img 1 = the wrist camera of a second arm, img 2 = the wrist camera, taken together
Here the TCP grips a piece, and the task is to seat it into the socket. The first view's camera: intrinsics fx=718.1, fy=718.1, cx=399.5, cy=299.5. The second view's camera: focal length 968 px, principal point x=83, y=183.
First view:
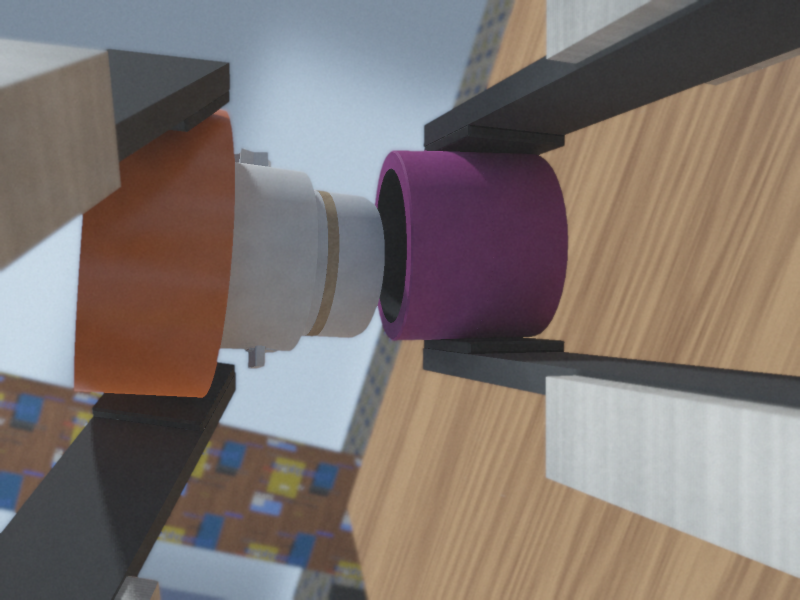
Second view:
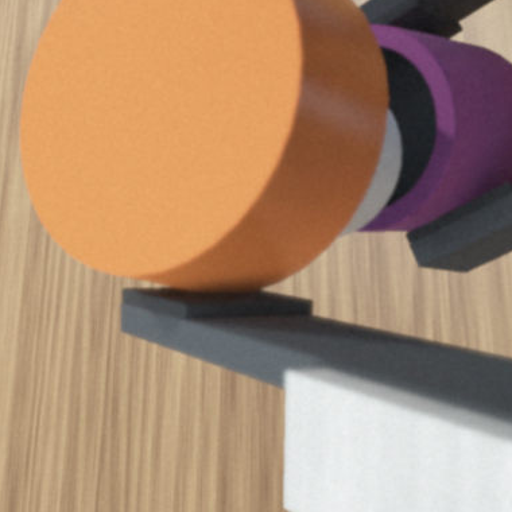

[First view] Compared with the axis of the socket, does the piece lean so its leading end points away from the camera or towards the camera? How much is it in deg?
Away, 9°
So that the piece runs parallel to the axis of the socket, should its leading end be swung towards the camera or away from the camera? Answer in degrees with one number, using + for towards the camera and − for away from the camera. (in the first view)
9
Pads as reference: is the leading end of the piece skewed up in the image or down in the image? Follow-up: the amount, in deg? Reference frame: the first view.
Down, 9°
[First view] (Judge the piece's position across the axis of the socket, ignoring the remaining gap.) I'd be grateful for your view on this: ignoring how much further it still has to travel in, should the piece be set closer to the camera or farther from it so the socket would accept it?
closer
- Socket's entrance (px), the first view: x=389, y=246
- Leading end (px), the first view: x=360, y=267
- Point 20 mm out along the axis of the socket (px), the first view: x=295, y=246
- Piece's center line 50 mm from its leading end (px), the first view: x=118, y=246
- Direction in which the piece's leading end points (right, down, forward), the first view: [0.92, 0.07, 0.38]
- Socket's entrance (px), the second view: x=360, y=128
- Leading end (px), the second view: x=329, y=162
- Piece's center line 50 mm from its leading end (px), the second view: x=166, y=103
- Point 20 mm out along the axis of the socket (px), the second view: x=295, y=122
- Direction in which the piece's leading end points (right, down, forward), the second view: [0.70, 0.17, 0.70]
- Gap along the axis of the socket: 5 mm
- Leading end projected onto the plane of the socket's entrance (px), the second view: x=346, y=162
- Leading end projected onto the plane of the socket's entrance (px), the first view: x=384, y=267
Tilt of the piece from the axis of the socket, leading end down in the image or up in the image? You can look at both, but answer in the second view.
Down
